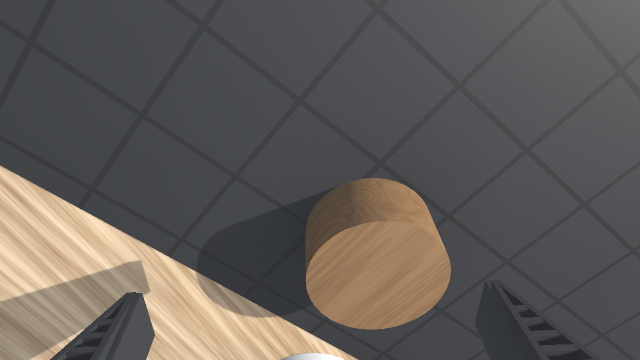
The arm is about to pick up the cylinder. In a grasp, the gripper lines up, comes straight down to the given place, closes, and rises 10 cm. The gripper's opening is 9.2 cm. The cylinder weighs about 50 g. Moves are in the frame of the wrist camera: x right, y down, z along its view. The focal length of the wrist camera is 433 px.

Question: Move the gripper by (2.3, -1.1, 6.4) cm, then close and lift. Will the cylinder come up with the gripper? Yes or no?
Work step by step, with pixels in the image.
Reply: Open fingertips: (263, 240) and (478, 233)
Their height above the table: 1.4 cm
Way in: clear.
The fingers overlap it by 1.7 cm from their tips.
Width at the pads: 5.7 cm
Once gripped, the pads press on it head-on.
Weight: about 50 g
Center of mass: (372, 254), 0.8 cm horizontally from the middle of where it's gripped
The pads can hold that.
Answer: Yes
